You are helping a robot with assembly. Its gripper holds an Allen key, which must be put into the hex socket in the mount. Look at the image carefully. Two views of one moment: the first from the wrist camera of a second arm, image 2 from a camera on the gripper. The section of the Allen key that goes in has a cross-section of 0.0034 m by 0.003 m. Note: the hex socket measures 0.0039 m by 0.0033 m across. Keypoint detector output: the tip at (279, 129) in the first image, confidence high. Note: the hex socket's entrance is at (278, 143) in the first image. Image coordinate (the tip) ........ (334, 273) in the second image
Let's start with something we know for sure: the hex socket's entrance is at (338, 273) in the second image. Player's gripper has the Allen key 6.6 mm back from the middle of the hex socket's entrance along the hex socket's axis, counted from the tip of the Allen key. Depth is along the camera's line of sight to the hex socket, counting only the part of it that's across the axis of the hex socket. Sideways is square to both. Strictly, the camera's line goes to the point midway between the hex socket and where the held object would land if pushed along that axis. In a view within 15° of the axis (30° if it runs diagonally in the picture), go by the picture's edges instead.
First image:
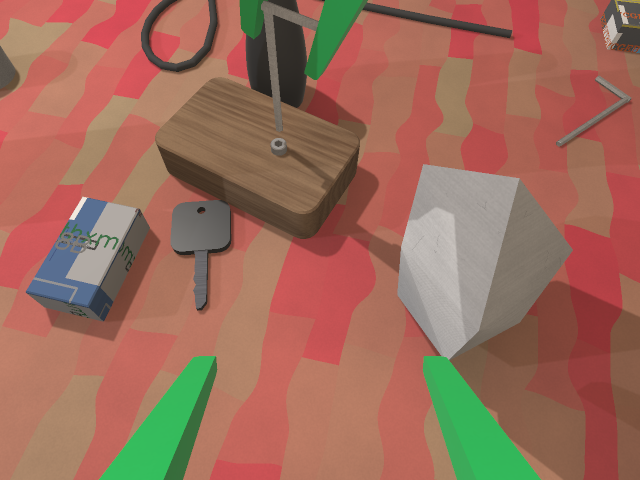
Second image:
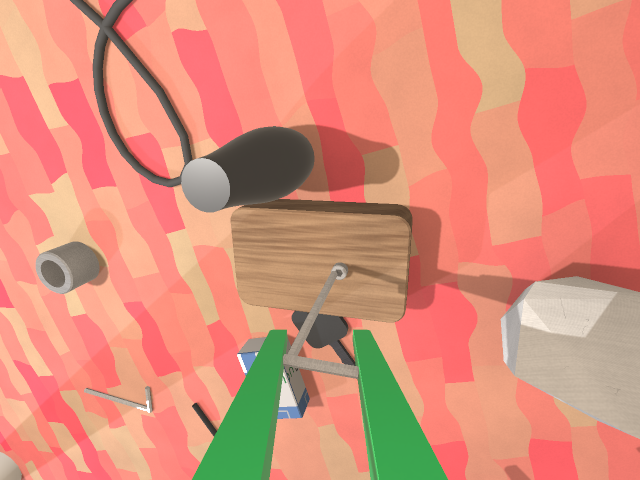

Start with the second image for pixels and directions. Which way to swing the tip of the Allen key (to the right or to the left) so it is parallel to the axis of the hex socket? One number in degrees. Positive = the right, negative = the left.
0.8
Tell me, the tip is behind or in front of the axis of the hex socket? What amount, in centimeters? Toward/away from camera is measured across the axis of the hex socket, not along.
In front, 0.2 cm
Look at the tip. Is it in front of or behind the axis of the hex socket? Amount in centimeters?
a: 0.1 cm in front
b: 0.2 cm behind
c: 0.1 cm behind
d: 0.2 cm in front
d
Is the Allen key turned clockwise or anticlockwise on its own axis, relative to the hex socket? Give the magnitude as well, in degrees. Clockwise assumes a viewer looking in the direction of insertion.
Unclear from this view: somewhere between 15.0° clockwise and 18.0° anticlockwise. A closer look or another angle would help.
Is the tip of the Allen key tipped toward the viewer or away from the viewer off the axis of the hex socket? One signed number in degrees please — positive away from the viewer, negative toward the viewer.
-1.3
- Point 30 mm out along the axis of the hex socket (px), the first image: (274, 93)
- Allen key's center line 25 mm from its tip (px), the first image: (275, 86)
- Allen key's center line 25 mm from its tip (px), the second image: (319, 301)
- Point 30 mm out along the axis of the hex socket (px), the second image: (322, 304)
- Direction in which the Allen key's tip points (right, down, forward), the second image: [0.26, -0.35, 0.90]
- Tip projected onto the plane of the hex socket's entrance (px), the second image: (337, 268)
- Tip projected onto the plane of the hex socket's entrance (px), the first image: (280, 139)
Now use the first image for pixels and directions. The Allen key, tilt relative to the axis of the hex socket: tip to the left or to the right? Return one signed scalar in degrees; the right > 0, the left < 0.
0.8
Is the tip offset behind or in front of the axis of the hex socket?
Behind
